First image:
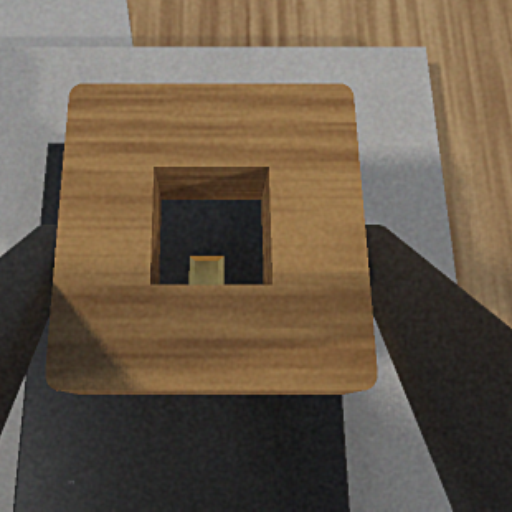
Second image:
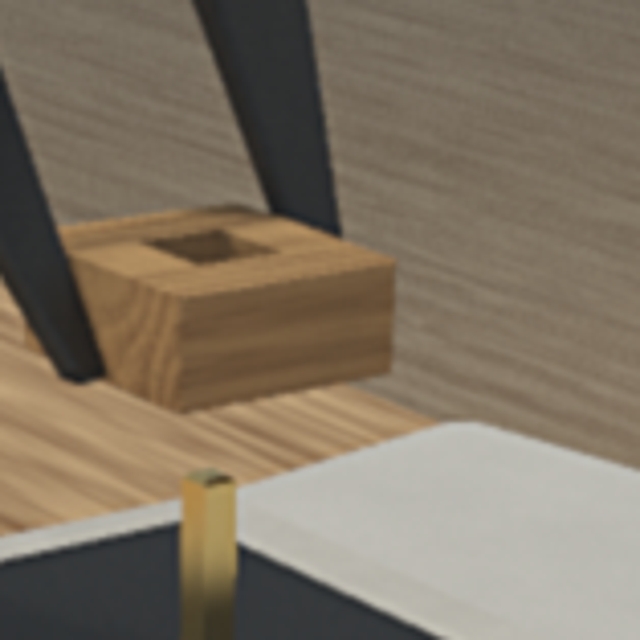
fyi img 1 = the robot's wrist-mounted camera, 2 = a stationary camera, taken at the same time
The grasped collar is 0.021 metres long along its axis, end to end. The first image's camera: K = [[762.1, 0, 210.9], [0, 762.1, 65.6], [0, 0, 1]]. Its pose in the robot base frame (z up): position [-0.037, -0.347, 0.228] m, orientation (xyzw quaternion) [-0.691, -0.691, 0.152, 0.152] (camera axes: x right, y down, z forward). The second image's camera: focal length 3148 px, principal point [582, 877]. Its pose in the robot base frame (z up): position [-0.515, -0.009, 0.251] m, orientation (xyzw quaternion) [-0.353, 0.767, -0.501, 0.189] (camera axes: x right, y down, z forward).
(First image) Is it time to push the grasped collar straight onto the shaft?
Yes. It's lined up and straight, so guide it straight on.
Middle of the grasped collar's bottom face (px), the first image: [211, 250]
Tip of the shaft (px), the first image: [206, 272]
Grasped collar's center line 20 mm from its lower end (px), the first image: [211, 224]
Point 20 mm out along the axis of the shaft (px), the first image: [206, 254]
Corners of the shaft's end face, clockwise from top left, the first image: [195, 260], [218, 260], [218, 284], [194, 284]
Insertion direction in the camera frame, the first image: [0.00, 0.42, 0.91]
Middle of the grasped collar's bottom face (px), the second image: [208, 359]
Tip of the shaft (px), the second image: [209, 473]
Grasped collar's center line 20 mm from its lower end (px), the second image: [209, 251]
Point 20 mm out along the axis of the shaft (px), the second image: [211, 367]
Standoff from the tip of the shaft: 21.7 mm
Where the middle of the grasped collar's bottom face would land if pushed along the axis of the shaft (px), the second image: [206, 474]
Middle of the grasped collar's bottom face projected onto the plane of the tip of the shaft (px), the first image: [211, 271]

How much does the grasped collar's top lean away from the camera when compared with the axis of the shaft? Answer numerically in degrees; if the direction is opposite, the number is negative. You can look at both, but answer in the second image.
0
